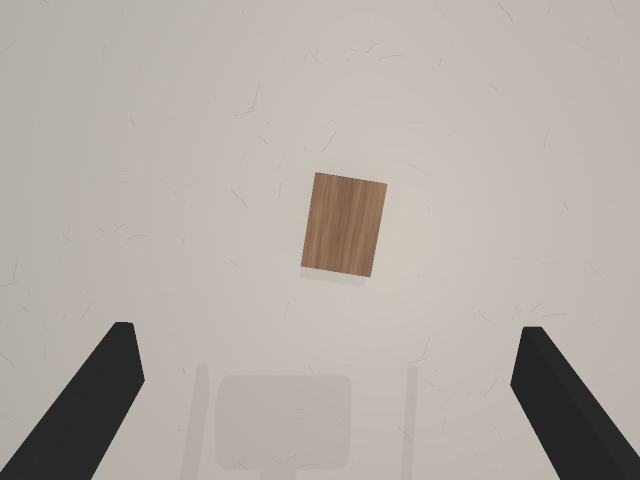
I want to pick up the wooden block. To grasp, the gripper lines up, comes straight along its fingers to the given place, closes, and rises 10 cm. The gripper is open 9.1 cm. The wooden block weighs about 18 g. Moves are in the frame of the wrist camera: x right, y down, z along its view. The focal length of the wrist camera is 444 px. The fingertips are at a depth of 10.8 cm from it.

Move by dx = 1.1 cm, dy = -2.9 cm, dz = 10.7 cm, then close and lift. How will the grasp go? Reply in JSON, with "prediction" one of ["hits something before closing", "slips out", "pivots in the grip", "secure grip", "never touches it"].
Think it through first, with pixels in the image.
Open fingertips: [252, 236] and [440, 238]
Their height above the table: 0.9 cm
Way in: clear.
The fingers overlap it by 1.5 cm from their tips.
Width at the pads: 3.4 cm
Once gripped, the pads press on it head-on.
Weight: about 18 g
Center of mass: [342, 223]
The pads can hold that.
Answer: {"prediction": "secure grip"}
